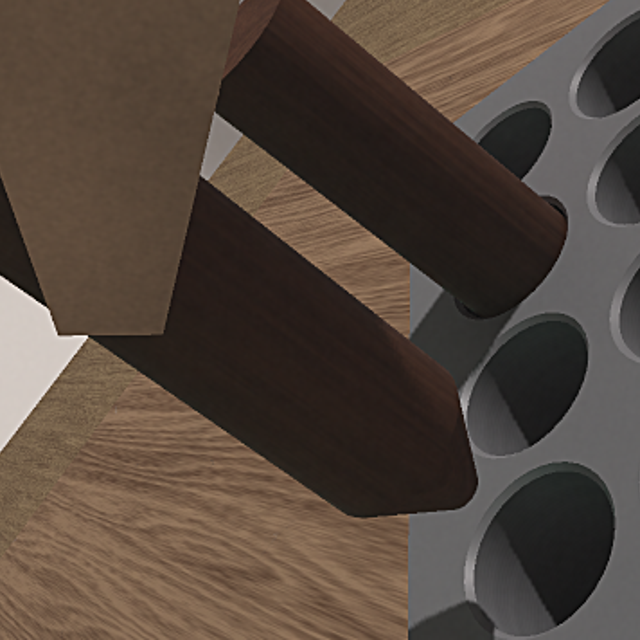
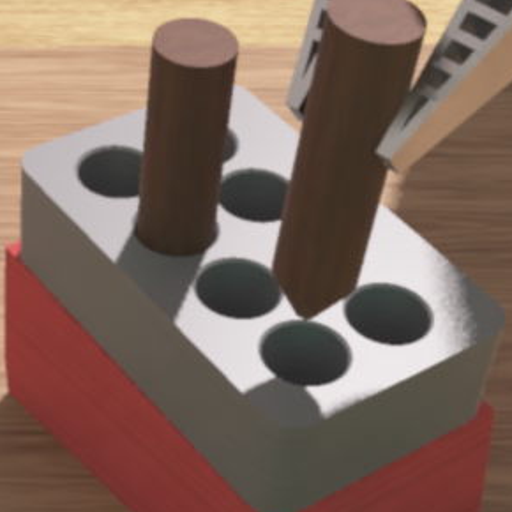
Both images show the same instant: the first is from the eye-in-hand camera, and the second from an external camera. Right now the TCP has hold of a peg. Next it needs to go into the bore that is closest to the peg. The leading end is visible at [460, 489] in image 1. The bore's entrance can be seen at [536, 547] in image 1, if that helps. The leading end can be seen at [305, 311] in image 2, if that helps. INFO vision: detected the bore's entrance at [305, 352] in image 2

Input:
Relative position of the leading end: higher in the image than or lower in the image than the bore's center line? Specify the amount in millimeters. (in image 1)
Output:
1 mm higher
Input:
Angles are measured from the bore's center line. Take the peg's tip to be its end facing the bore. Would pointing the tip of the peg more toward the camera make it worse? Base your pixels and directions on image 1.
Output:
No
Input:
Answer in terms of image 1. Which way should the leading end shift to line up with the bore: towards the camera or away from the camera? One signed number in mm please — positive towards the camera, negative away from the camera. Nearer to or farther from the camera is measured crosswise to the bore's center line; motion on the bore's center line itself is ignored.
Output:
2
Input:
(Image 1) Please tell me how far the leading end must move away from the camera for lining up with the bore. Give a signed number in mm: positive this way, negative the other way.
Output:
-2
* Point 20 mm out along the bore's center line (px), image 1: [417, 465]
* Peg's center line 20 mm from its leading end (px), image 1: [341, 400]
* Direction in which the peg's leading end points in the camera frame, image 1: [0.74, 0.57, 0.35]
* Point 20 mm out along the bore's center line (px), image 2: [317, 289]
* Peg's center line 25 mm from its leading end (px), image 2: [325, 228]
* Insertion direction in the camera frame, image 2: [-0.09, 0.70, 0.71]
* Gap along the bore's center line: 12 mm
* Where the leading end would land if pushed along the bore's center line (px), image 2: [298, 349]
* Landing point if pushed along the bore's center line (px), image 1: [530, 537]
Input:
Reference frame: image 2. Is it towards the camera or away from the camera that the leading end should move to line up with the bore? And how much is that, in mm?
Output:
1 mm towards
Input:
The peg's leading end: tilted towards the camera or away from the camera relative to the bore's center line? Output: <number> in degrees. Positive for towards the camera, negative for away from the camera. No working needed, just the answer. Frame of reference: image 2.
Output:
1
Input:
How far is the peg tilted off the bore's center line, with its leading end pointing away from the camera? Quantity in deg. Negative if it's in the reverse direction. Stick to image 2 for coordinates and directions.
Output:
-1
